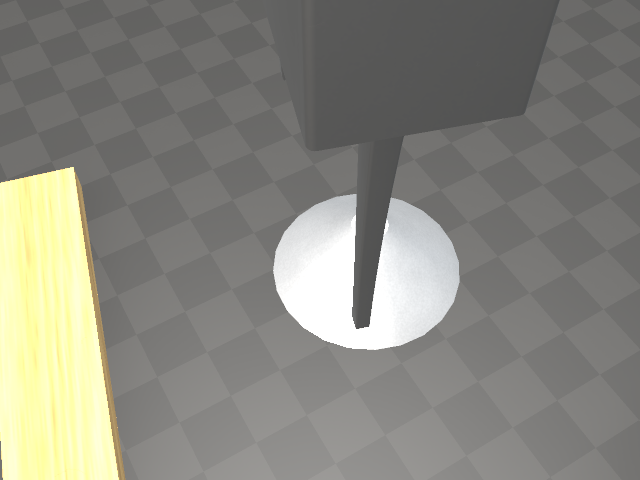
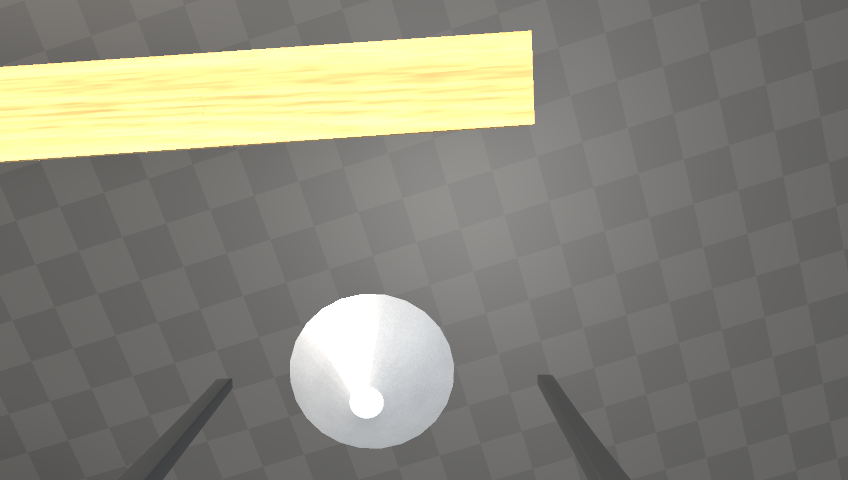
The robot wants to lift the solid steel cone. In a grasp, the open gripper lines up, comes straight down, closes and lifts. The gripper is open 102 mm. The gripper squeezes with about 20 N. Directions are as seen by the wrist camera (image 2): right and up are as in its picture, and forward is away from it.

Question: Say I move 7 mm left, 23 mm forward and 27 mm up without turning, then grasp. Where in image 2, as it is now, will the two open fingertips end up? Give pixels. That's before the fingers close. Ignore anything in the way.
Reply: (235, 294) and (504, 292)

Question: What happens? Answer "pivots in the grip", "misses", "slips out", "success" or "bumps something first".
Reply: misses

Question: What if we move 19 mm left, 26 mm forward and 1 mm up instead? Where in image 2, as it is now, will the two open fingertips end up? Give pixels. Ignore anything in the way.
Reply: (209, 362) and (474, 358)

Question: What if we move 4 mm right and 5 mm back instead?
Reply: (240, 387) and (554, 383)

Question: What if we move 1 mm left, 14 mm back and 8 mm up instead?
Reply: (212, 368) and (544, 364)
